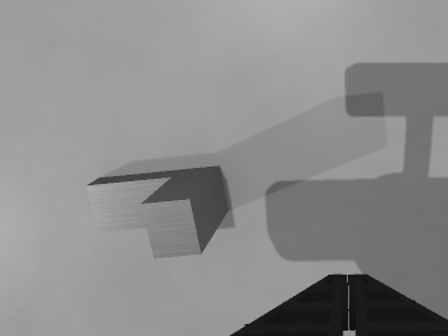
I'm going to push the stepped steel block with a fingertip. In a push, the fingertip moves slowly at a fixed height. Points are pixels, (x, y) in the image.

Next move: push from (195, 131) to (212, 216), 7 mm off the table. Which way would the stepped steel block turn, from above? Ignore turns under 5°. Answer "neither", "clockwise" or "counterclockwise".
clockwise
